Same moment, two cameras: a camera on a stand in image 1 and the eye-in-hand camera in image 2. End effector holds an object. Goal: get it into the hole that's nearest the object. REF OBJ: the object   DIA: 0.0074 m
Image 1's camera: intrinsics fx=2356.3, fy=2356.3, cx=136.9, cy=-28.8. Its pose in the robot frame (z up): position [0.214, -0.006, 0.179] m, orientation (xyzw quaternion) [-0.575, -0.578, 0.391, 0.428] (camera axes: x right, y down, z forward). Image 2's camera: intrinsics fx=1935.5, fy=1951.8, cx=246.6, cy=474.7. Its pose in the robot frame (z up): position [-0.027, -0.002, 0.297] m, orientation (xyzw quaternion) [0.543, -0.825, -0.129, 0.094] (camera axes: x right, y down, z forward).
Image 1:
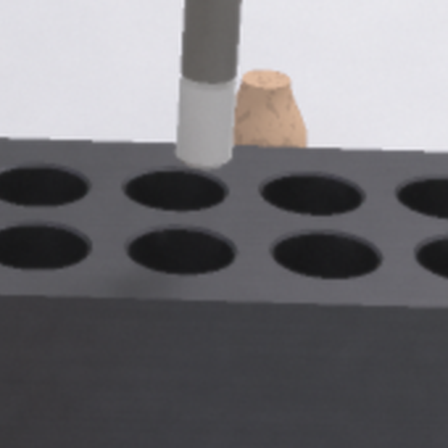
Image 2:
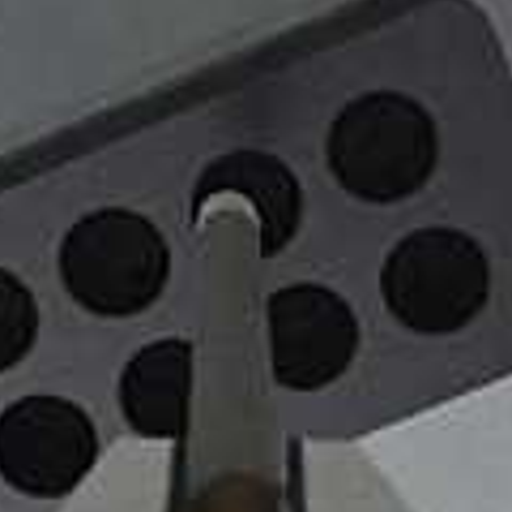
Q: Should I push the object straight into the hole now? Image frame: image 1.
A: Yes. It's lined up and straight, so guide it straight in.
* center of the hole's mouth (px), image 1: (181, 249)
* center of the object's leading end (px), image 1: (203, 161)
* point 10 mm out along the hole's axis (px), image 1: (185, 181)
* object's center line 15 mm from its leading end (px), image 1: (209, 54)
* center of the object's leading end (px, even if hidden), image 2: (228, 219)
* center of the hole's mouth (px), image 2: (247, 206)
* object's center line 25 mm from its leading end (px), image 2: (229, 261)
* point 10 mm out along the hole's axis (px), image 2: (248, 220)
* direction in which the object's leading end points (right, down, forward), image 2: [-0.01, -0.31, 0.95]
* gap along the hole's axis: 13.8 mm
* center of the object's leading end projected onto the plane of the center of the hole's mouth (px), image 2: (227, 200)
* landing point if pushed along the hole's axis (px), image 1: (197, 255)
